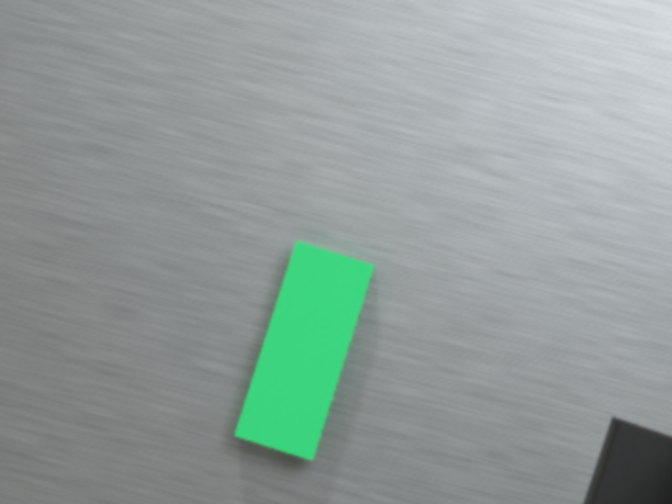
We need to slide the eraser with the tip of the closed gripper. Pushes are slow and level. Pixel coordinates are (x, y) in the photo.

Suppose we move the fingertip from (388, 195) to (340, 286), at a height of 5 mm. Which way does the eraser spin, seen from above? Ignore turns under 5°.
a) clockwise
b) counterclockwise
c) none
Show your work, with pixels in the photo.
In the photo, it goes mostly down.
The center of mass is at (305, 349).
The push's line passes through the center of mass.
Pushing down, through the center of mass, slides it with almost no turn.
Answer: c
